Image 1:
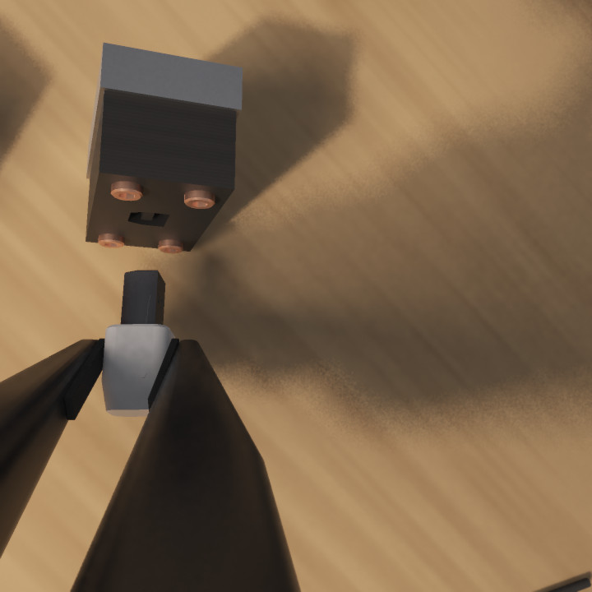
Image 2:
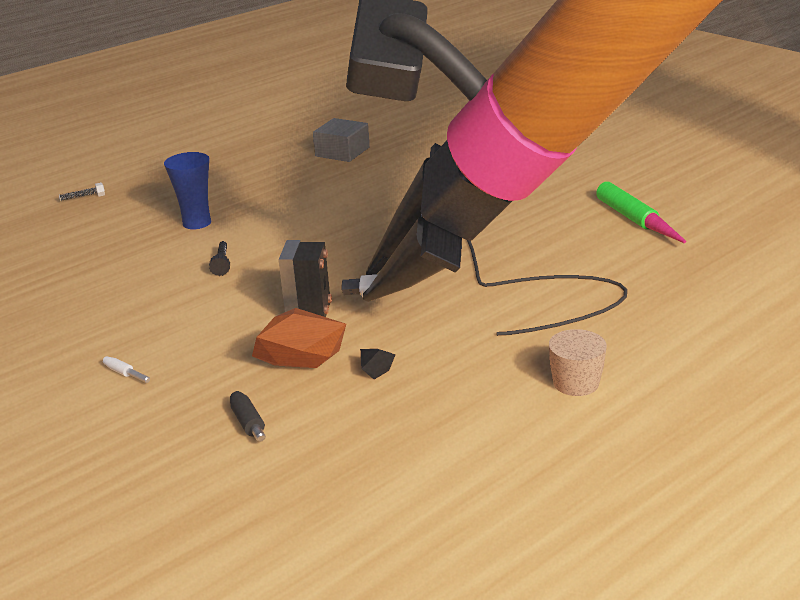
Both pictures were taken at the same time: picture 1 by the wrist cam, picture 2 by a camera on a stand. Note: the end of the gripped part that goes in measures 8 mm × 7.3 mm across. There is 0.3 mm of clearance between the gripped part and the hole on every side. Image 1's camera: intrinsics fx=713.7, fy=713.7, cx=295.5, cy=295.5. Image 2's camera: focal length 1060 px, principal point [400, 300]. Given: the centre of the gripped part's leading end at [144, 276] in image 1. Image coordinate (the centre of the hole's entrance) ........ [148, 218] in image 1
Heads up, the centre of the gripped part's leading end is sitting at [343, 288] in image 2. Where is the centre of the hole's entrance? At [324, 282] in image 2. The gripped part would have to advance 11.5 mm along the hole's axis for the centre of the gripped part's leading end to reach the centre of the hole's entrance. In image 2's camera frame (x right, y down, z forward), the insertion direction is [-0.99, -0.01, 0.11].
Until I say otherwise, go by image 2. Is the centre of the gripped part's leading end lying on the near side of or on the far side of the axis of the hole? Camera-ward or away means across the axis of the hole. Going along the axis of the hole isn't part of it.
Far side
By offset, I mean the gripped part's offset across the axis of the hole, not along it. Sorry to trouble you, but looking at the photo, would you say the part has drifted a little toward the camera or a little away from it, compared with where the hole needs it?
away
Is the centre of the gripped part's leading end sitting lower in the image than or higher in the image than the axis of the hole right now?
Lower
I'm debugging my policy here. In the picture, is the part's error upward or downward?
Downward
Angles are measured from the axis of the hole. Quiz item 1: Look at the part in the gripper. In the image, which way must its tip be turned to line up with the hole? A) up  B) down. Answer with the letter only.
A
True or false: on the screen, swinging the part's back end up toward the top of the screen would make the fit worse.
True
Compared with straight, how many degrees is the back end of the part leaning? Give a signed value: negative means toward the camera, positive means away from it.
-4°
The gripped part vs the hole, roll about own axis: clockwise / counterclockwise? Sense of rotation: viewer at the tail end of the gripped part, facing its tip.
Counterclockwise
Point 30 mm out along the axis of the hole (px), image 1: [140, 360]
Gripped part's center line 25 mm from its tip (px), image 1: [137, 392]
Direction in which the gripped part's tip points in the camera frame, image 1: [0.00, -0.95, 0.32]
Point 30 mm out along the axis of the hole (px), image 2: [371, 283]
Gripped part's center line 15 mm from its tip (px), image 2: [365, 286]
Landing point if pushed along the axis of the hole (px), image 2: [325, 288]
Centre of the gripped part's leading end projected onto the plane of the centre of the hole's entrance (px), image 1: [147, 224]
